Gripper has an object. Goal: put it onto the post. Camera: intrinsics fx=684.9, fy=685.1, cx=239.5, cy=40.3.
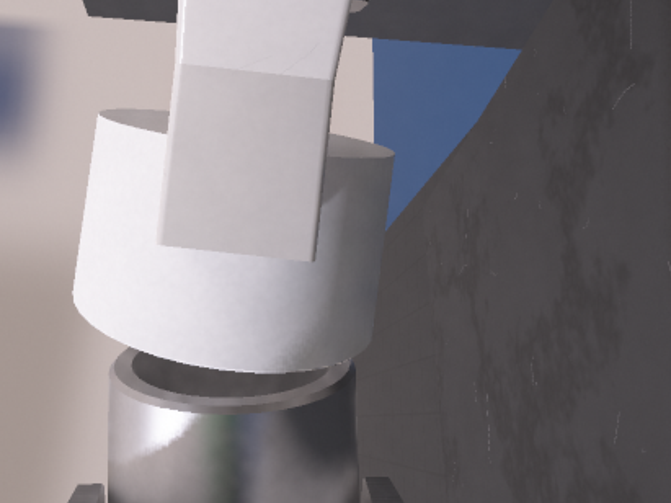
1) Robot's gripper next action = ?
Tilt the object's tail end 8° left and 5° away from the camera, pivoting on its leading end. Shift the object 1.1 mm right and 6.1 mm away from the camera. Then slide it straight on.
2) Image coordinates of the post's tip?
[232, 358]
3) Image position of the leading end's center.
[222, 305]
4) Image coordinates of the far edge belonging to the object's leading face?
[224, 262]
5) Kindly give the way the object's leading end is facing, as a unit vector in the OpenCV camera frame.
[-0.13, 0.99, -0.04]
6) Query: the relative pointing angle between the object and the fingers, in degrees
5°
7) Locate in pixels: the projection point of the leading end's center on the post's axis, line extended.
[231, 293]
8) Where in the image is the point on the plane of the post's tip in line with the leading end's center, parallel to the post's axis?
[223, 374]
